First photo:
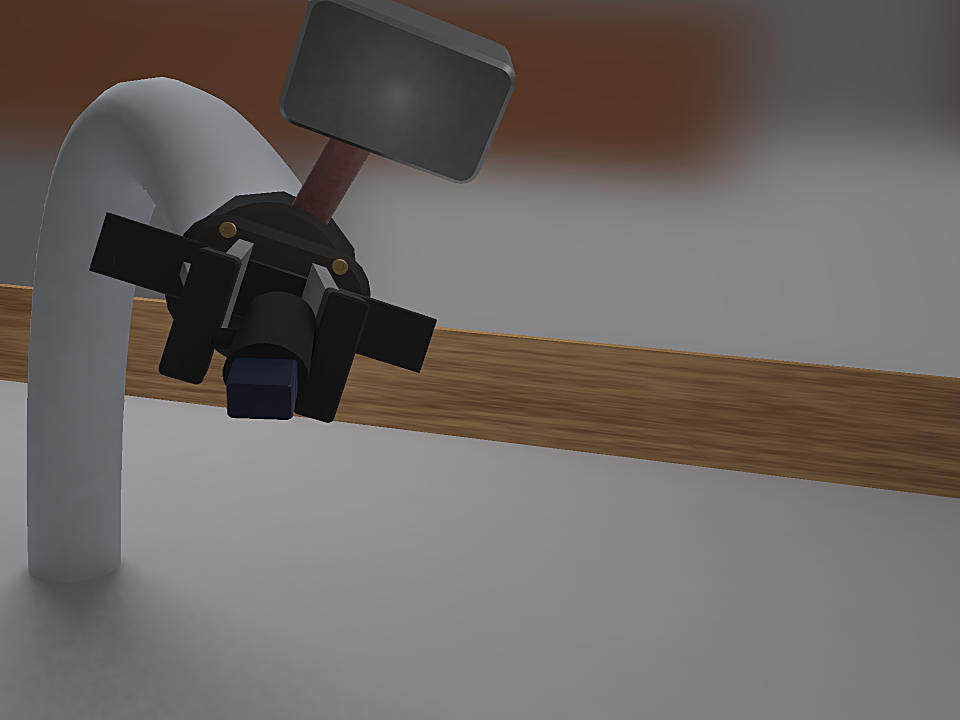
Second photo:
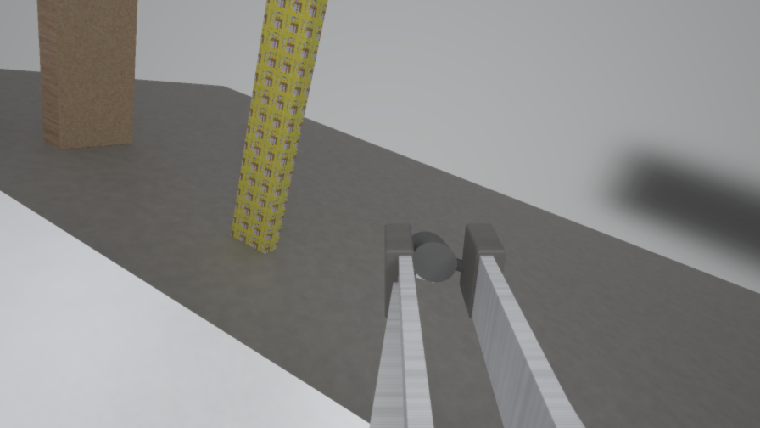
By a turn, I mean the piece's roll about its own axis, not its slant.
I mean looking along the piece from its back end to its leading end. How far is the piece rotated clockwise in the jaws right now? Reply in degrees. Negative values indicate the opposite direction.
+17

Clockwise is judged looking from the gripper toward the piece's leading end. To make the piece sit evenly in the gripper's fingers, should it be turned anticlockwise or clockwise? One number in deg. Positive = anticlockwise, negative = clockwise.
+17

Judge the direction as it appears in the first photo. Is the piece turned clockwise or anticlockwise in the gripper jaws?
anticlockwise
